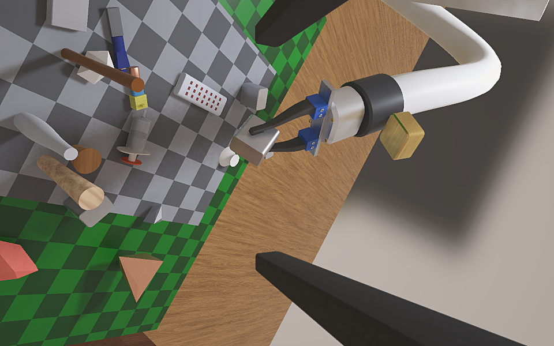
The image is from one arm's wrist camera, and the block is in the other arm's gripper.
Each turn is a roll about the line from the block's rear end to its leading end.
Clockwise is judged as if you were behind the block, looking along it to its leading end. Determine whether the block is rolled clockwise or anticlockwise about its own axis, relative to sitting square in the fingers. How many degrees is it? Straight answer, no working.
14° anticlockwise

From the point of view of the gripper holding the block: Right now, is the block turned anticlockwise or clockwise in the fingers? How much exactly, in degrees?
14° anticlockwise

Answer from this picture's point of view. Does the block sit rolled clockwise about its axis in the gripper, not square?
yes

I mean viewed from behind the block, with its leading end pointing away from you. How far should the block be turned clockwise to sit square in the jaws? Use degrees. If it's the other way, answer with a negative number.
14
